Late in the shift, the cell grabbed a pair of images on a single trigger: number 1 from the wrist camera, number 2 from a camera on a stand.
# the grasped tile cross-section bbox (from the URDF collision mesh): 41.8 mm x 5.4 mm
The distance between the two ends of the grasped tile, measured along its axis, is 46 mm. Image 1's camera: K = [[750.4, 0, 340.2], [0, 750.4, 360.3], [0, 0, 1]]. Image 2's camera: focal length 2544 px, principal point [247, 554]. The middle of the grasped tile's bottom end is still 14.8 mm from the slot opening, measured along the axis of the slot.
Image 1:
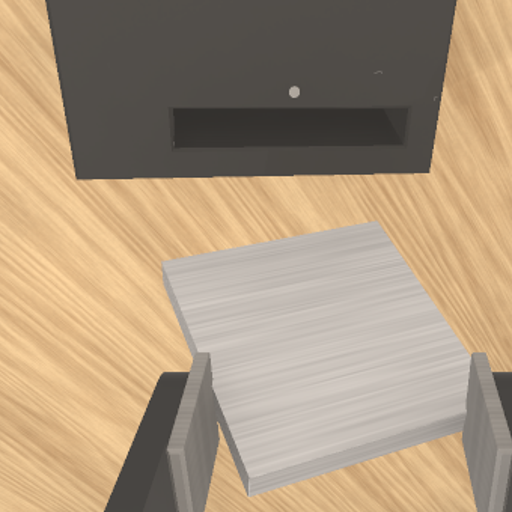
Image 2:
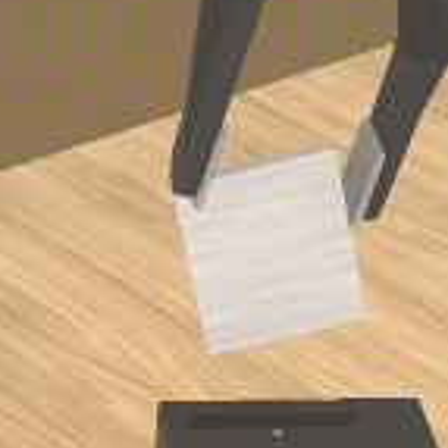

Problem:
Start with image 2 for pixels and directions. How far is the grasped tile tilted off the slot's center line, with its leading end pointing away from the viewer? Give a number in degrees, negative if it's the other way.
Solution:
-6
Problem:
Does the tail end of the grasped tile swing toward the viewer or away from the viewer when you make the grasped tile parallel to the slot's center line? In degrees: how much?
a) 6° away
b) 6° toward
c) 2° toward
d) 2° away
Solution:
b
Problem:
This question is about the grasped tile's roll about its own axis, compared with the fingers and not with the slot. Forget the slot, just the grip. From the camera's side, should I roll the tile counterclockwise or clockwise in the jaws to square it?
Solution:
counterclockwise
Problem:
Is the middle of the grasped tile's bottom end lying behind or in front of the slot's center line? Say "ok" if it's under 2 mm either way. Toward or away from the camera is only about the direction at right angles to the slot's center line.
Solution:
Behind
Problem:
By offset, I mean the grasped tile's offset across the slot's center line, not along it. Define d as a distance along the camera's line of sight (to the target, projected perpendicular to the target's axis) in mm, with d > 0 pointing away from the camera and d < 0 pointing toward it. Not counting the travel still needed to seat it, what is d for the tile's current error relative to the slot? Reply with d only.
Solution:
17.7
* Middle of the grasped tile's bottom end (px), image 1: [273, 250]
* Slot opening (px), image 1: [293, 129]
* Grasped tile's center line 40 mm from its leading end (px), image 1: [363, 415]
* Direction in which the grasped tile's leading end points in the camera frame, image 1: [-0.40, -0.72, 0.56]
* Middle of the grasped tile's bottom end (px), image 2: [286, 334]
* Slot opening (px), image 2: [272, 418]
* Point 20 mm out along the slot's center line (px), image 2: [279, 350]
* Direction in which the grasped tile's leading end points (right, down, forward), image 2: [0.19, 0.87, 0.46]
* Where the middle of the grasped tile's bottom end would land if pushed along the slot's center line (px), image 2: [281, 383]
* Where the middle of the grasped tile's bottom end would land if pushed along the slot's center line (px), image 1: [265, 210]
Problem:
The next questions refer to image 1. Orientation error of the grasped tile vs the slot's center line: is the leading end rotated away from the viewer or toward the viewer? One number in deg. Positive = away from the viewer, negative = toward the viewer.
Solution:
-13
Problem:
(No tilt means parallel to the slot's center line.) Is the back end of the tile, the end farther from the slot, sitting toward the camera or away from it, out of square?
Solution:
Away from it
